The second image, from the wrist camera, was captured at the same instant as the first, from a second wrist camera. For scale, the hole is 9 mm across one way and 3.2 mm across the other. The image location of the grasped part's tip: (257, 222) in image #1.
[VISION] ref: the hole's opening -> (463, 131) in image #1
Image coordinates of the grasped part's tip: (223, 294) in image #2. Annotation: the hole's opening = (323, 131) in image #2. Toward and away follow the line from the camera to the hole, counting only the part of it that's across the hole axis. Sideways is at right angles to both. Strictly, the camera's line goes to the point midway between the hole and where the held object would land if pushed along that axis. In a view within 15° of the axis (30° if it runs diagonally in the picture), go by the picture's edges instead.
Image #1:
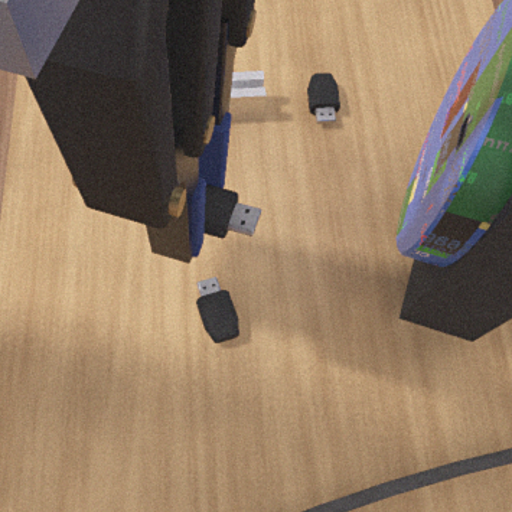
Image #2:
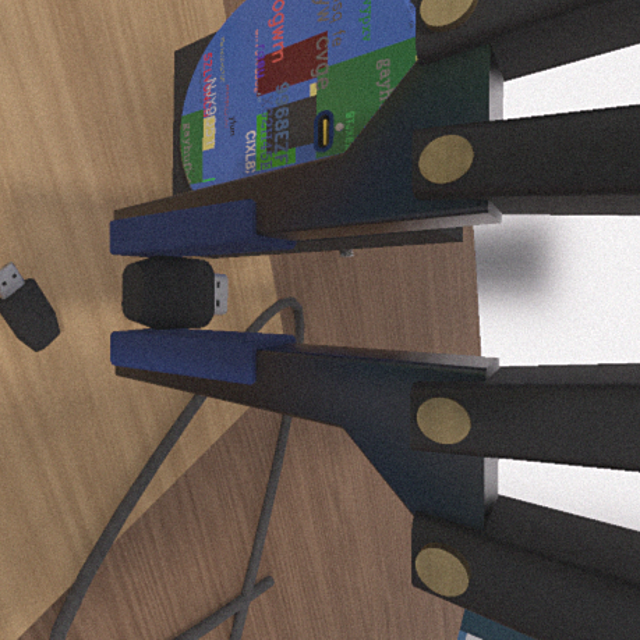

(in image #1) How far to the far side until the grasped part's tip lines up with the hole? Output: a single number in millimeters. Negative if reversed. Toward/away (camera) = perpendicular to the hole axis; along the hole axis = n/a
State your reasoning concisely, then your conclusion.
Image #1: leading end at (257, 222), hole at (463, 131)
Image #2: leading end at (223, 294), hole at (323, 131)
Let g be the gap along the axis, d the offset away from image #1's camera, and s the offset downward in image #1
s ≈ 35.3 mm
In image #1 it looks 36.5 mm out along the axis: 0.98 g + 0.2 d - 0.02 s = 36.5
In image #2 it looks -2.4 mm out along the axis: 0.51 g + 0.86 d - 0.02 s = -2.4
Solving: g = 43.7 mm, d = -27.9 mm
Answer: 27.9
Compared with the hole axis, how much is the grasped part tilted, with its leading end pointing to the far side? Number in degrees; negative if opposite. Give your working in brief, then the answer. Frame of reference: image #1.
If it were straight, the grasped part would be seen about 95° from end-on
It's seen about 97° from end-on
Its back end leans 97 - 95 = 2° to the far side, so its leading end points to the near side
Answer: -2
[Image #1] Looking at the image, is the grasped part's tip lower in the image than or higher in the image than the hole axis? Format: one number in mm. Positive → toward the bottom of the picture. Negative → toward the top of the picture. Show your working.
Leading end at (257, 222), hole at (463, 131)
Gap along the axis ≈ 43.8 mm
Pushed straight in, it lands at (427, 274)
Its miss has a component of 148.3 px toward the bottom of the picture
Scale that way ≈ 4.2 px/mm
Offset = 148.3 / 4.2 = 35.3 mm
Answer: 35.3
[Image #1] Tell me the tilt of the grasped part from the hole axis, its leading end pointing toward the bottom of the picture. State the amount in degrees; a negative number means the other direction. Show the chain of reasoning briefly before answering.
Leading end at (257, 222)
10 mm back along its center line: (220, 213)
If it were straight, that would be at (220, 211)
The difference has a component of 1.3 px toward the bottom of the picture
At about 3.88 px/mm, that's 1.3 / 3.88 = 0.3 mm
Its back end leans asin(0.3 / 10) = 2° that way, so its leading end points toward the top of the picture
Answer: -2
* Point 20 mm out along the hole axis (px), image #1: (389, 112)
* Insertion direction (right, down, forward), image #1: [0.94, 0.32, -0.15]
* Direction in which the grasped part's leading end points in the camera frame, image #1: [0.94, 0.30, -0.19]
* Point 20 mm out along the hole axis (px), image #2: (287, 108)
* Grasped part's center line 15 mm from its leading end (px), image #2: (172, 292)
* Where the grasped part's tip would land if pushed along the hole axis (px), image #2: (317, 298)
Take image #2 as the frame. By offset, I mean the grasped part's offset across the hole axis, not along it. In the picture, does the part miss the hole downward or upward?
It misses downward in the picture.
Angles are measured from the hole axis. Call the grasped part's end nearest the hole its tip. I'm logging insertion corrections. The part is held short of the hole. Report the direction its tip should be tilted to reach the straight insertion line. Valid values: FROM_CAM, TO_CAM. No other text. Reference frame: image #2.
FROM_CAM
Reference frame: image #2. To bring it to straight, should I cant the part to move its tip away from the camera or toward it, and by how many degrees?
Tip away from the camera, 2°
